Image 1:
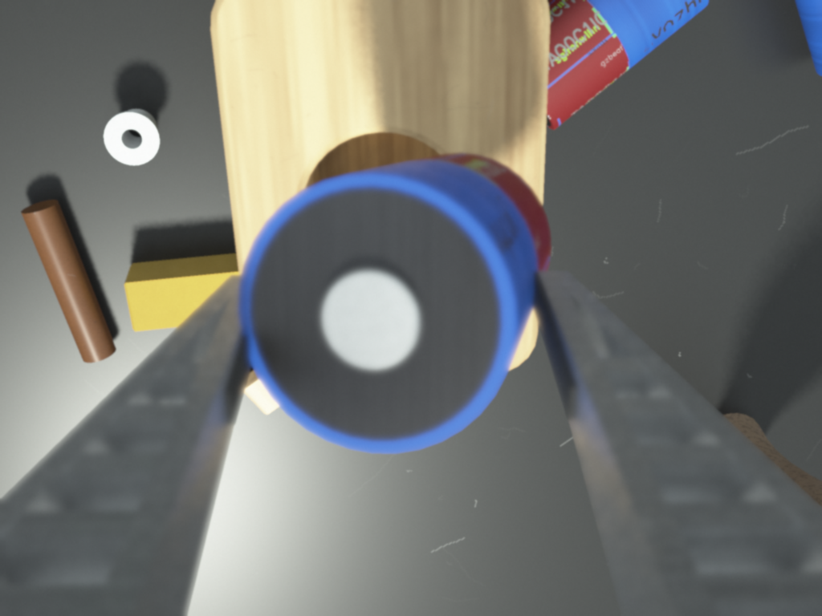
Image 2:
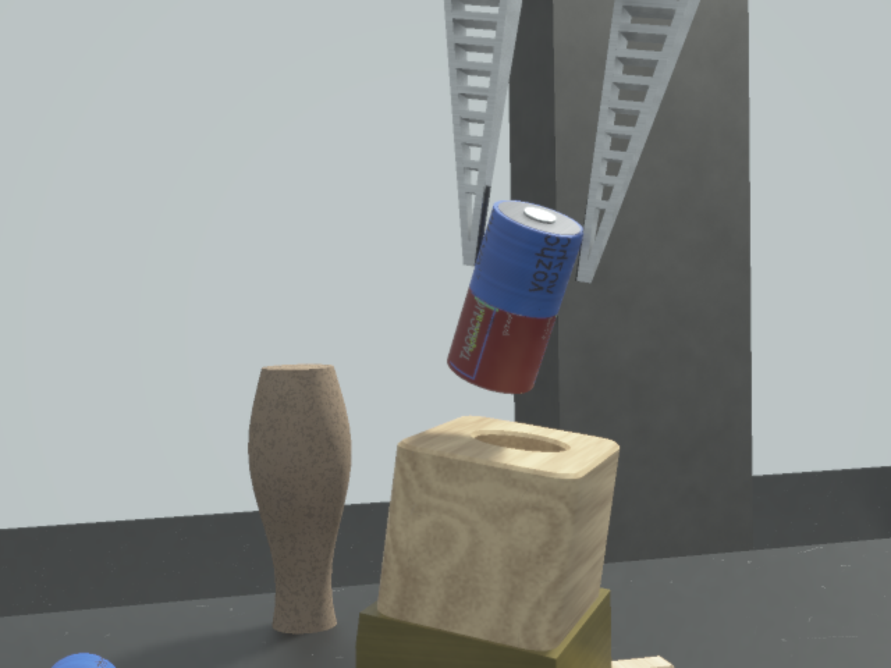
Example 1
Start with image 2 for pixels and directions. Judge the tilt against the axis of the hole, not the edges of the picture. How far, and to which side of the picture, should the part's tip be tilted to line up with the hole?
10° to the right
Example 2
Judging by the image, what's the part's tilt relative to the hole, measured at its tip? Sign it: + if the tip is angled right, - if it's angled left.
-10°
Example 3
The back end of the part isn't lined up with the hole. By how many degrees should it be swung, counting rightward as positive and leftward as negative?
-10°
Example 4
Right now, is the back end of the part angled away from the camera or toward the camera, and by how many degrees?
Toward the camera, 16 degrees
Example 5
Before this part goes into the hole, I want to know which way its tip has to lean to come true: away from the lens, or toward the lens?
Toward the lens
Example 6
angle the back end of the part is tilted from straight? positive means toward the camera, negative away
+16°
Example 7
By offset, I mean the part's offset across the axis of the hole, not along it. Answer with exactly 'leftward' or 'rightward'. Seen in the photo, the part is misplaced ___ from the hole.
leftward
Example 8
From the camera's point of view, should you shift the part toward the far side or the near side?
The near side
